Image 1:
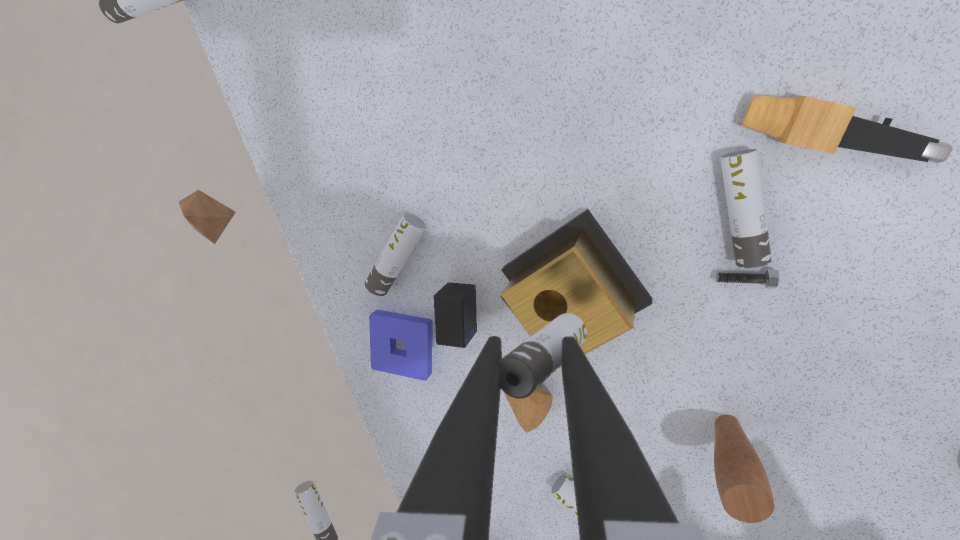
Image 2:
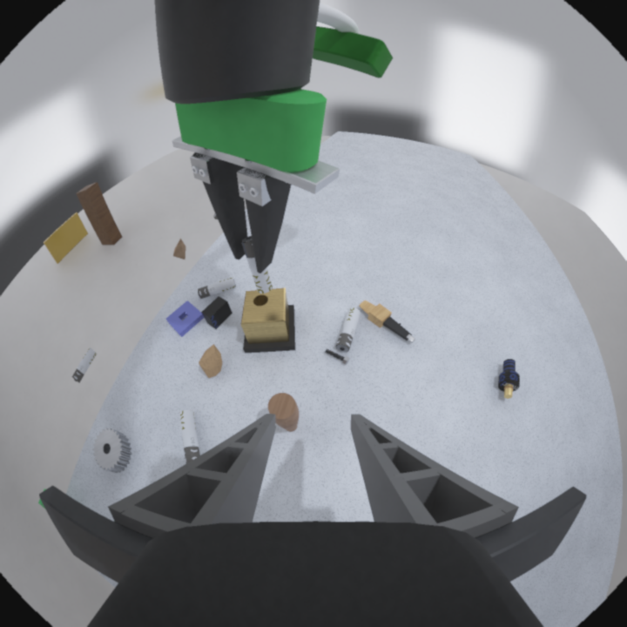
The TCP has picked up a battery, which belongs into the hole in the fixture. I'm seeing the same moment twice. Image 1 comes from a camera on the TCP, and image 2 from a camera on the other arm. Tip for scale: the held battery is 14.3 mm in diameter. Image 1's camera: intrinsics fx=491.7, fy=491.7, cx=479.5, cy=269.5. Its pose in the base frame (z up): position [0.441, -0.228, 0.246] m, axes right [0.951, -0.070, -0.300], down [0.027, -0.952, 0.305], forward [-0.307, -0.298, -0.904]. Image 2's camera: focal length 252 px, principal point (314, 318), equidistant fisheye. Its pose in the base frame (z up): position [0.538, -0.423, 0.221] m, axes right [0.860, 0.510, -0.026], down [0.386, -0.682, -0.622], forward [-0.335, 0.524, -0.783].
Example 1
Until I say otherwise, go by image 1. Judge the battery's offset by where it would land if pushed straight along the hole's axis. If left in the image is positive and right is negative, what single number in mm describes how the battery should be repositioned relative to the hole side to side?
+11.2 mm
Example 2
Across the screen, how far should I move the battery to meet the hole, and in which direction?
11.2 mm to the left
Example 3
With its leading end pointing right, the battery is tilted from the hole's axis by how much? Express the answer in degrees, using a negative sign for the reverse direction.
14
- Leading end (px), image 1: (569, 330)
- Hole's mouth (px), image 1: (550, 305)
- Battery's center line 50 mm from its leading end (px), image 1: (514, 377)
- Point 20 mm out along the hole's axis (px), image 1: (541, 323)
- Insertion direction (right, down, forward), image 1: [0.30, -0.30, 0.90]
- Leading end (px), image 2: (265, 289)
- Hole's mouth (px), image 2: (260, 300)
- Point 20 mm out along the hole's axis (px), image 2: (256, 285)
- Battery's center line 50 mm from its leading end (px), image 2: (249, 238)
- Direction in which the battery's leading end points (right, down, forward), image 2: [0.16, 0.75, 0.64]
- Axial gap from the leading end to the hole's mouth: 22.0 mm
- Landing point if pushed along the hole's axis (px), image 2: (269, 305)
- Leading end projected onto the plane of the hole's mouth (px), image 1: (576, 309)
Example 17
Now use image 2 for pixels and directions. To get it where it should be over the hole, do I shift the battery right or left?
left
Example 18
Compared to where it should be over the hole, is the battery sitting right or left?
right
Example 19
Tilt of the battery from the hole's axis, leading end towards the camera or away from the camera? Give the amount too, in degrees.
Towards, 13 degrees
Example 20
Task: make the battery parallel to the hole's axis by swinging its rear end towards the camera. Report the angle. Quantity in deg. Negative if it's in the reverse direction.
13
